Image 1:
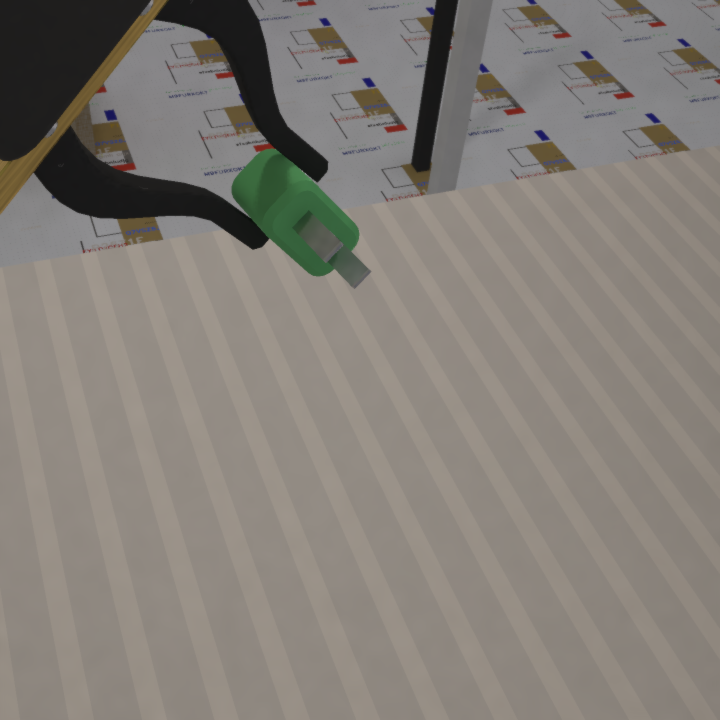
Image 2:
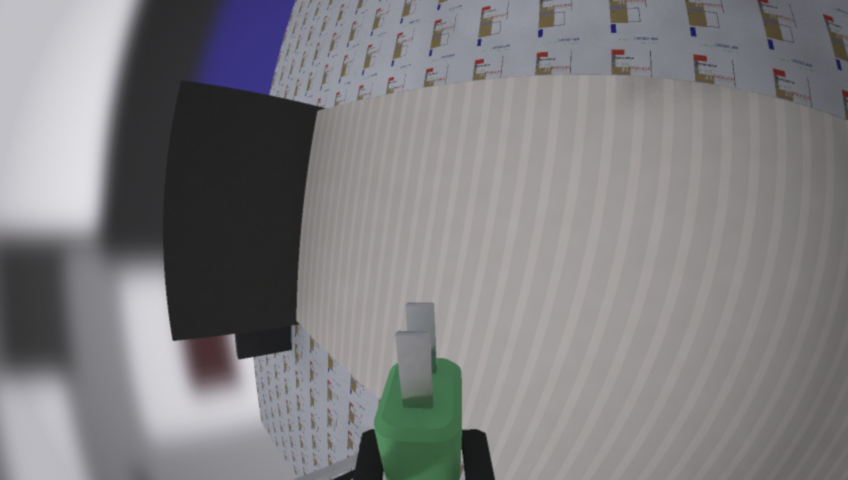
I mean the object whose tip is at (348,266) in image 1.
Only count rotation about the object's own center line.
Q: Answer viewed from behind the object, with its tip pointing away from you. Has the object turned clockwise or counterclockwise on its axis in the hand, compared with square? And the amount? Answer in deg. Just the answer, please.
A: counterclockwise, 5°

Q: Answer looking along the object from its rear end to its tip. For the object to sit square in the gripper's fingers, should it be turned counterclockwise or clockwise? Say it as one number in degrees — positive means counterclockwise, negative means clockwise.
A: -5
